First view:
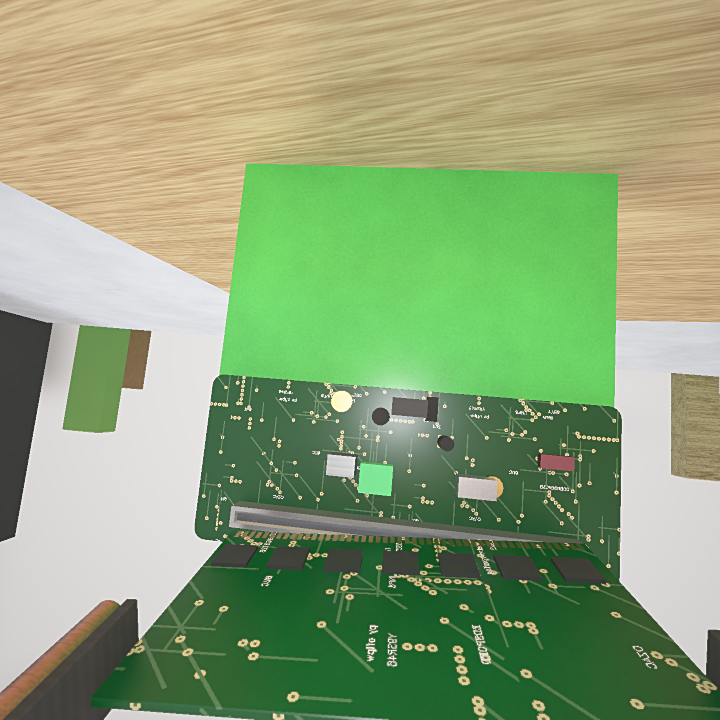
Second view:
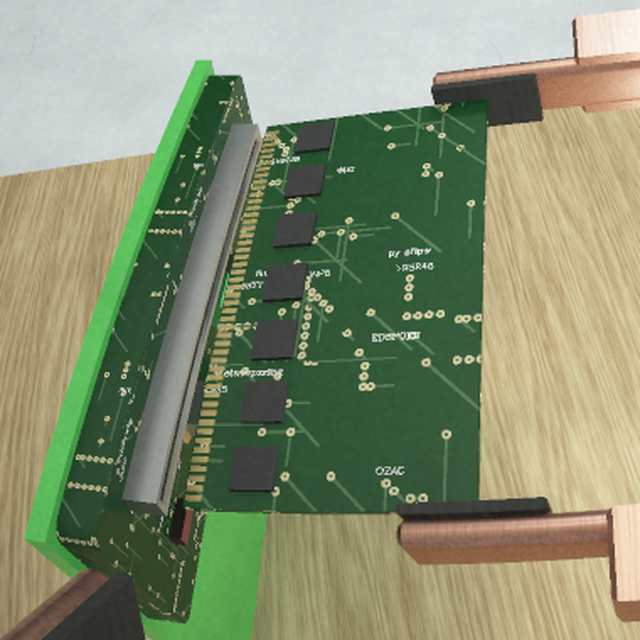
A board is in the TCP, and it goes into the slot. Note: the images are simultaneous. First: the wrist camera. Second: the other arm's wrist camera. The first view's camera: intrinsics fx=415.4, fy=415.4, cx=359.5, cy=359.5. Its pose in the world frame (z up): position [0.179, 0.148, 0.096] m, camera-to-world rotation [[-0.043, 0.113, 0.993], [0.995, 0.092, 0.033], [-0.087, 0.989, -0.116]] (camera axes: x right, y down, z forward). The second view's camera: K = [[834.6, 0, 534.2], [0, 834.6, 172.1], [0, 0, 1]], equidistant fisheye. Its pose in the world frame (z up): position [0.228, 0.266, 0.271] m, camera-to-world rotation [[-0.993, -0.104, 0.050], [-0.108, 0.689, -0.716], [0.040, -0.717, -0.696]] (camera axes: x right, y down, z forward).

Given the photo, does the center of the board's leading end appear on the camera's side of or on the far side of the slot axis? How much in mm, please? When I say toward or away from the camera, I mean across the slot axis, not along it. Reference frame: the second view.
Far side, 0.1 mm
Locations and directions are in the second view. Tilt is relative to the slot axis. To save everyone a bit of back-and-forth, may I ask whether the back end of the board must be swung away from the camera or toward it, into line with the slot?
Away
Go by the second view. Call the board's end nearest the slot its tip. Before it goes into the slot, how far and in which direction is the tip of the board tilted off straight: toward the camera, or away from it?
9° away from the camera
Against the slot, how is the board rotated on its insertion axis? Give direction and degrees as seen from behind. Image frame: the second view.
Anticlockwise 4°
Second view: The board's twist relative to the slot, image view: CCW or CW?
CCW
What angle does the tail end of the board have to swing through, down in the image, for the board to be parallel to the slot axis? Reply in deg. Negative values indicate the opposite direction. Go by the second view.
5
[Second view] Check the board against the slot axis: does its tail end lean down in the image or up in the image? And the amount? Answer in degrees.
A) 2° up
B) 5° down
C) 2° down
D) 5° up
D
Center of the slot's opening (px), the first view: (401, 536)
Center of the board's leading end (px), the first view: (402, 539)
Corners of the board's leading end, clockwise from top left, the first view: (240, 530), (574, 542), (574, 548), (241, 535)
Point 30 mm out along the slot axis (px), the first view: (402, 577)
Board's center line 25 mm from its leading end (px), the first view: (403, 593)
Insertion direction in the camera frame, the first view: [0.09, 0.12, 0.99]
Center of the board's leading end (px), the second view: (226, 292)
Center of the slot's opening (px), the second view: (213, 291)
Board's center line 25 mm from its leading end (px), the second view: (333, 285)
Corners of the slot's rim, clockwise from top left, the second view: (256, 139), (257, 146), (167, 493), (163, 488)
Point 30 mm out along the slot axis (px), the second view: (347, 295)
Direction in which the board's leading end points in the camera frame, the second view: [-0.99, 0.10, 0.09]
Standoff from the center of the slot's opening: 3.0 mm
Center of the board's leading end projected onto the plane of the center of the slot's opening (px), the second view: (213, 291)
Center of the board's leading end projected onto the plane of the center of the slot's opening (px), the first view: (401, 536)
